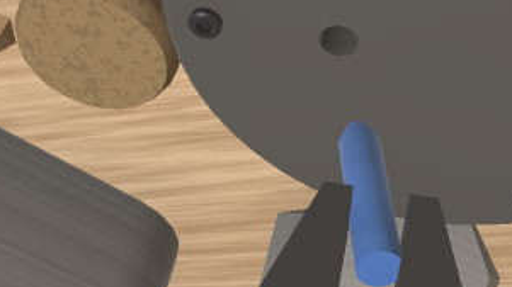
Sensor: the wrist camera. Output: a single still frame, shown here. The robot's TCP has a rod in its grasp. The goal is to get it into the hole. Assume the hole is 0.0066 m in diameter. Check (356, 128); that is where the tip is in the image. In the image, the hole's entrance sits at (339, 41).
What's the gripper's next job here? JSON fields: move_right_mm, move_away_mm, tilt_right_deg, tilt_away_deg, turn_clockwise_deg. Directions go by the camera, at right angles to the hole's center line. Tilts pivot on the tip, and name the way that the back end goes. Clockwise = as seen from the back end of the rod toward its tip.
{"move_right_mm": -5.5, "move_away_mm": 1.1, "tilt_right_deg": -11, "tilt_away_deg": 12, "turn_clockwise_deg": 0}

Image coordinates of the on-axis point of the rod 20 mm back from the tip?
(370, 214)

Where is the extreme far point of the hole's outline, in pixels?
(336, 55)

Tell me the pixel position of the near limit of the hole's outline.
(341, 26)

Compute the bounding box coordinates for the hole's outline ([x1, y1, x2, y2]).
[319, 25, 358, 56]

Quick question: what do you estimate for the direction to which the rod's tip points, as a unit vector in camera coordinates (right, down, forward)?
[-0.10, -0.64, 0.76]

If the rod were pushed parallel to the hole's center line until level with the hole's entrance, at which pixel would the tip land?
(372, 42)

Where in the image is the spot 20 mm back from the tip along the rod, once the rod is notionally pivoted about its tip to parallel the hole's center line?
(338, 231)
